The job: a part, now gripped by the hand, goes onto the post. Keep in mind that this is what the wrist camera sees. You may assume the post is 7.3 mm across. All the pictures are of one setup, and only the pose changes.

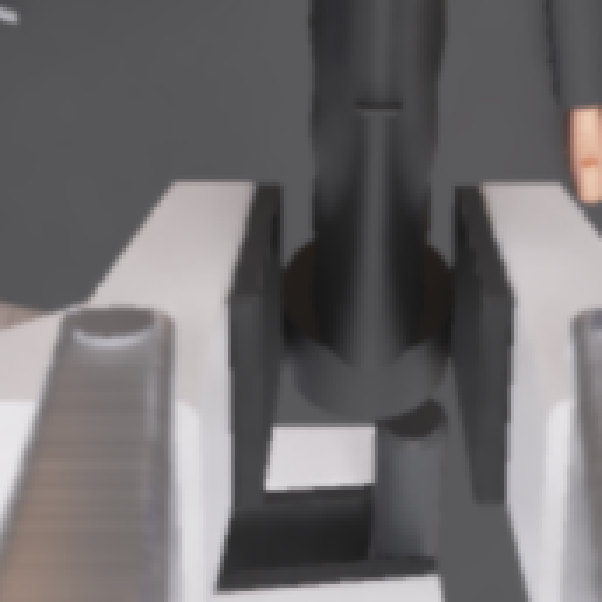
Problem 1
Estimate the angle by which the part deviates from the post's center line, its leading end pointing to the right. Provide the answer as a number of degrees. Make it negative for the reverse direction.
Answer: -1

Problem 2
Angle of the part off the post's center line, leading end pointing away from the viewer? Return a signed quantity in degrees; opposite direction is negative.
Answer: +3

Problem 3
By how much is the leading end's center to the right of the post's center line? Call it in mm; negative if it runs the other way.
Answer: -4.6

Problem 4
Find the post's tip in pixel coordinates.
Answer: (411, 416)

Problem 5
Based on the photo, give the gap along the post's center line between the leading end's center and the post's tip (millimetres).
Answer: 9.1 mm

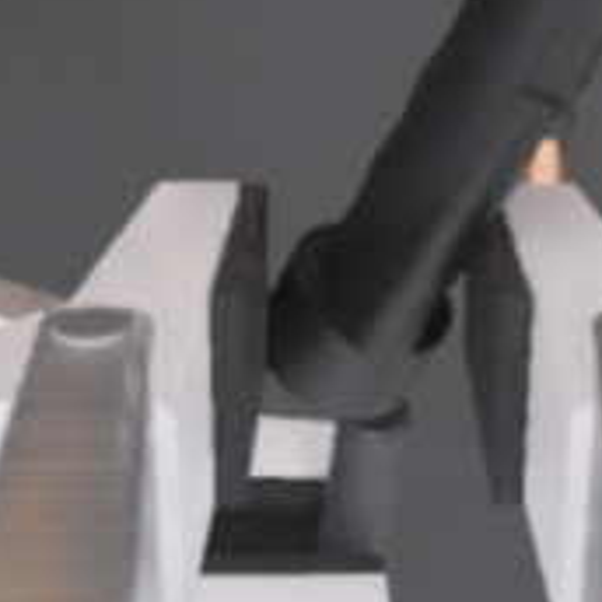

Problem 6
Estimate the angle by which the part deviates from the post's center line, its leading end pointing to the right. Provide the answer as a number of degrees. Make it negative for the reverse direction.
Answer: -17

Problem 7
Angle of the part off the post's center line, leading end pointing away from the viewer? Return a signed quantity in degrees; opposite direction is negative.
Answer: -3

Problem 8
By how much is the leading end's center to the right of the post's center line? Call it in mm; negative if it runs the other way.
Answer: -4.8

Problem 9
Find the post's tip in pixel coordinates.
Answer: (375, 408)

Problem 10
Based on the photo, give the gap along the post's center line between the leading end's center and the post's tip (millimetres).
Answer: 7.7 mm

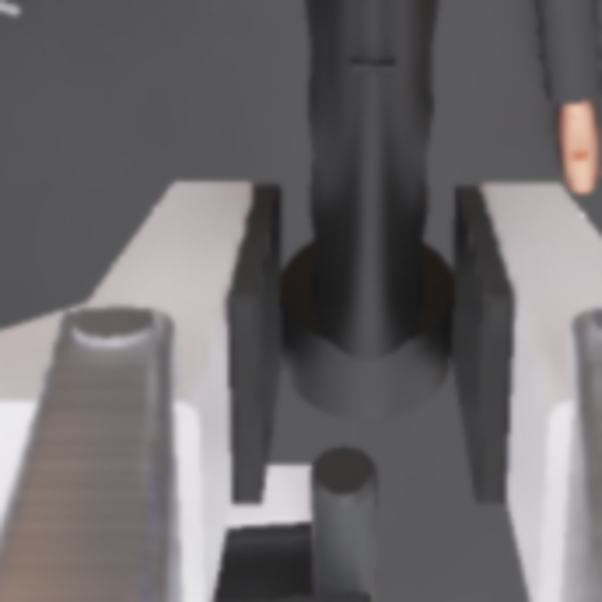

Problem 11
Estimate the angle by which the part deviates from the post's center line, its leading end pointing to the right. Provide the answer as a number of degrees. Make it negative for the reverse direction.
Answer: 0

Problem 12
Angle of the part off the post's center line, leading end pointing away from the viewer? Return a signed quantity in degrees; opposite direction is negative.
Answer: -5

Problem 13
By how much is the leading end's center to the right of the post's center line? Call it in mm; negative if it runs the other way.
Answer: +2.3

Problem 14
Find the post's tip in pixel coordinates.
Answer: (343, 471)

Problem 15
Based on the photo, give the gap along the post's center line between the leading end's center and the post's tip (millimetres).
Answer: 21.6 mm

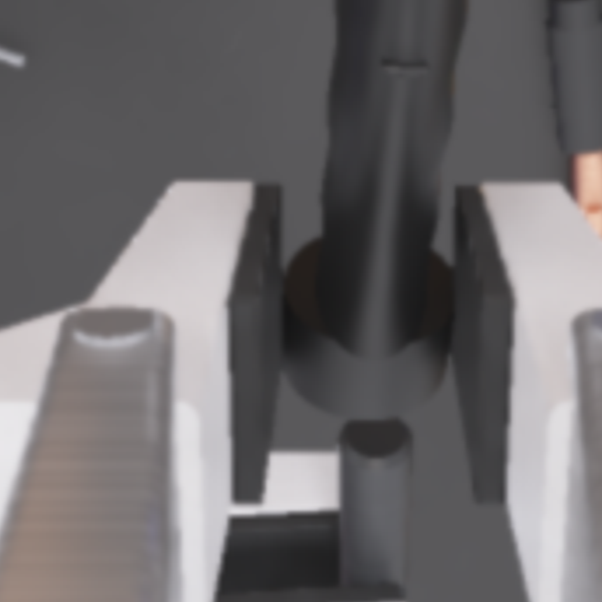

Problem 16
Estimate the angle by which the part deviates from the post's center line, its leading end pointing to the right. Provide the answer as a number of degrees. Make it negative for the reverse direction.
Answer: -4

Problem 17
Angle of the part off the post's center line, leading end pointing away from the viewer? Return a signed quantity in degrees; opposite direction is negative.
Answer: 0

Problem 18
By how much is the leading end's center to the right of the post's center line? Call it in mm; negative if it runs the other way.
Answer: -1.3

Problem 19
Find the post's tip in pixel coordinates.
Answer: (376, 435)

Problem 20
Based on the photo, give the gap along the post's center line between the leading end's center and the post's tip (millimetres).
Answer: 9.2 mm

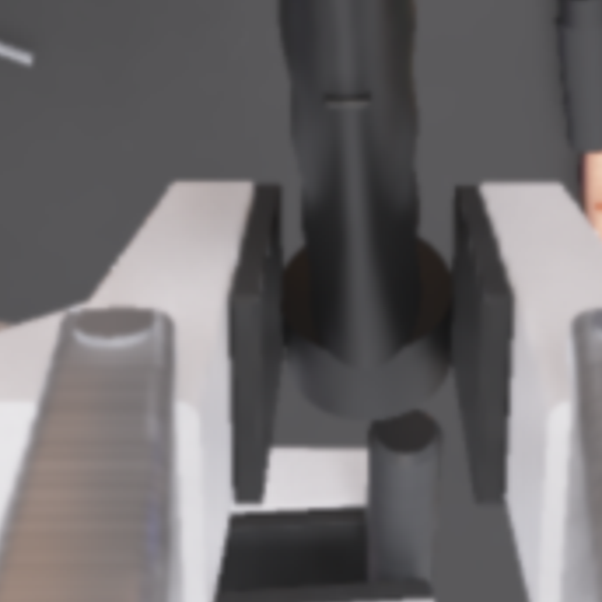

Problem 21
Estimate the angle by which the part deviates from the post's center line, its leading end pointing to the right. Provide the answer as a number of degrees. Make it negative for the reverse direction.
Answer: +3

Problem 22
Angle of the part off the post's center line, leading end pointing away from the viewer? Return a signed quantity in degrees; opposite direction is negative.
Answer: +5

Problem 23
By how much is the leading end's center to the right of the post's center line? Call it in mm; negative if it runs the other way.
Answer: -3.6

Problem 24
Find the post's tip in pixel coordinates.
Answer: (405, 430)

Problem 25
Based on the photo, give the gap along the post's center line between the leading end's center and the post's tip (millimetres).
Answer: 8.3 mm

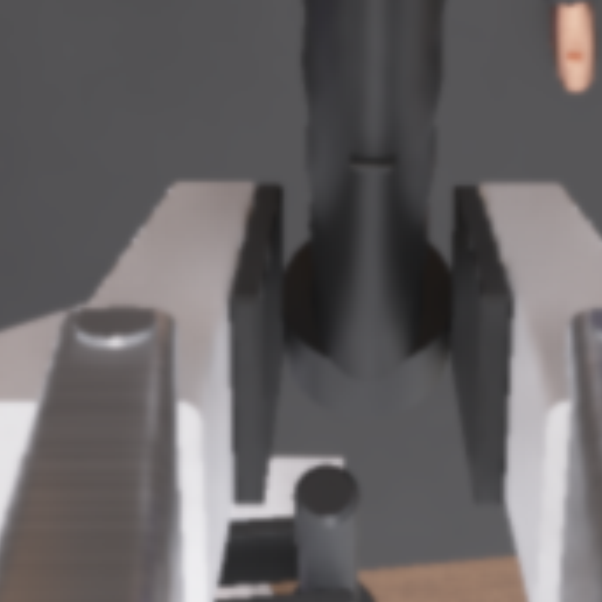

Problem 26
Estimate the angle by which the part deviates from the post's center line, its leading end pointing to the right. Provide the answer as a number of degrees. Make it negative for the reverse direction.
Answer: 0

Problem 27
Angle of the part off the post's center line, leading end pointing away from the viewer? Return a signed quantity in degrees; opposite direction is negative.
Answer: 0

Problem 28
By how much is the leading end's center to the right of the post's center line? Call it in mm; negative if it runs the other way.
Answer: +4.1

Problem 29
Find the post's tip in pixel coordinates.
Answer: (326, 491)

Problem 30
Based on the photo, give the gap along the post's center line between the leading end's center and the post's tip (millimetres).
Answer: 25.8 mm

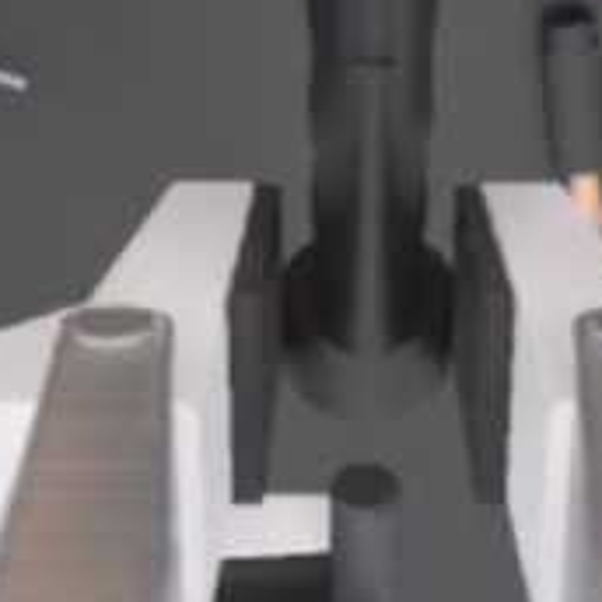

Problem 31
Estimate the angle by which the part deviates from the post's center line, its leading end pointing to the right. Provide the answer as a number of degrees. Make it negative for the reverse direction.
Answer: 0

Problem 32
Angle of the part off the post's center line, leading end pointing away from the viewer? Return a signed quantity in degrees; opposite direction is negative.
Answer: 0

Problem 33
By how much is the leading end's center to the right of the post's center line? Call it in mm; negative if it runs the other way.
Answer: 0.0

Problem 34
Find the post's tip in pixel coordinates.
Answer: (365, 486)

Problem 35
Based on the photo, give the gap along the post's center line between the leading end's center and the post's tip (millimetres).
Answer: 18.4 mm

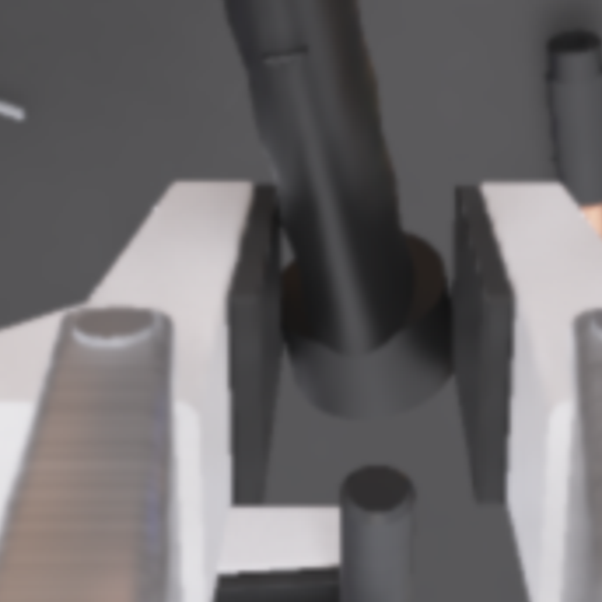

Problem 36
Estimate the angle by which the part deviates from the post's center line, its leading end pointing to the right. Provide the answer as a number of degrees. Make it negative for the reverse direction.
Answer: +10

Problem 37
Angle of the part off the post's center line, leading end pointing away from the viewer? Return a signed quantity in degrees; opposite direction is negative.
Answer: +1

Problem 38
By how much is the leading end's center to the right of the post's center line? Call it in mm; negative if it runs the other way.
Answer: -0.3

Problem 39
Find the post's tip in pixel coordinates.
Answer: (377, 488)

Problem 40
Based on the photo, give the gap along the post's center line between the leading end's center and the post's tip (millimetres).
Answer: 12.2 mm
